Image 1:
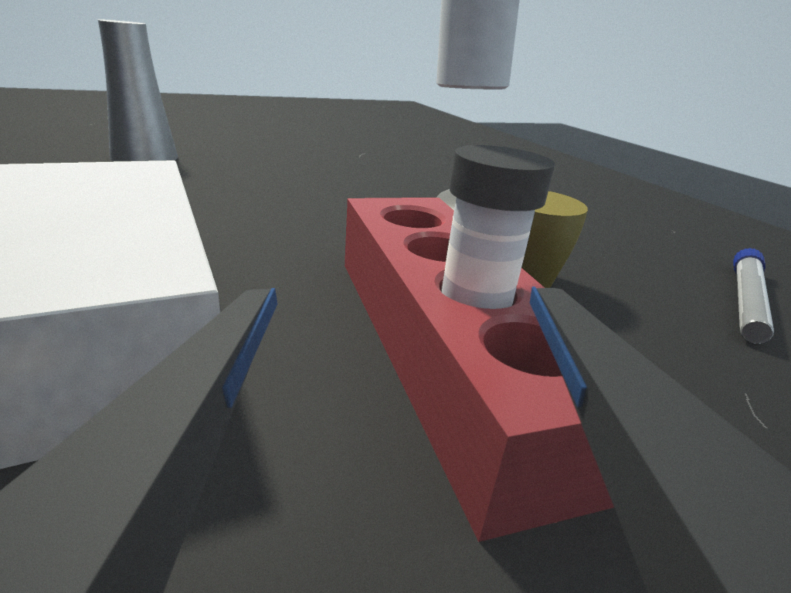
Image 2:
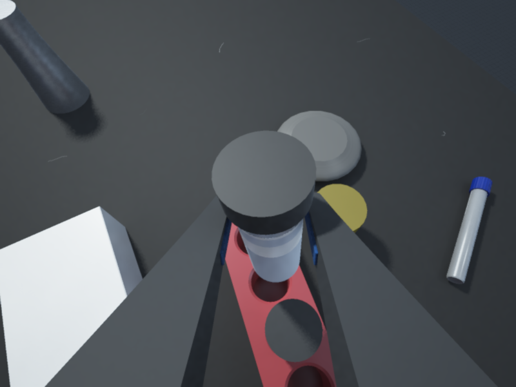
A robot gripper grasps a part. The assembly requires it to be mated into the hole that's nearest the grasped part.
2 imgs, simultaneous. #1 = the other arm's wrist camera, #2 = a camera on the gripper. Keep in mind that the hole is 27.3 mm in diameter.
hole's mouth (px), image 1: (441, 245)
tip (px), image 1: (472, 87)
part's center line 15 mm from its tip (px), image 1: (476, 38)
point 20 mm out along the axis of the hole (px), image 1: (448, 197)
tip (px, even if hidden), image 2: (275, 258)
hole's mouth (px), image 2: (270, 281)
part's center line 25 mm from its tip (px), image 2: (273, 240)
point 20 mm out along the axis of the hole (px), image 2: (270, 275)
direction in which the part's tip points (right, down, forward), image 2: [0.08, 0.50, 0.86]
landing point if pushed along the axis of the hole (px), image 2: (274, 281)
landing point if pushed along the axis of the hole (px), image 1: (447, 246)
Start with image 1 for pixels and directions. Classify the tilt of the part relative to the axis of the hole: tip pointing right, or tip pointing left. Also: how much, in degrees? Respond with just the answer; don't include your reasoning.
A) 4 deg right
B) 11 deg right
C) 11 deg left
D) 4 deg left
A
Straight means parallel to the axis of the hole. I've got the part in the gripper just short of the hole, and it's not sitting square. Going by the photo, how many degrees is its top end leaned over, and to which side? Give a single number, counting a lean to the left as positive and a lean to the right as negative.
4°
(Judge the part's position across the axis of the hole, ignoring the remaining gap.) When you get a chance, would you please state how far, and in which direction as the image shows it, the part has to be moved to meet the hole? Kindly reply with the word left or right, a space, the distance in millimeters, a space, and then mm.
left 2.6 mm
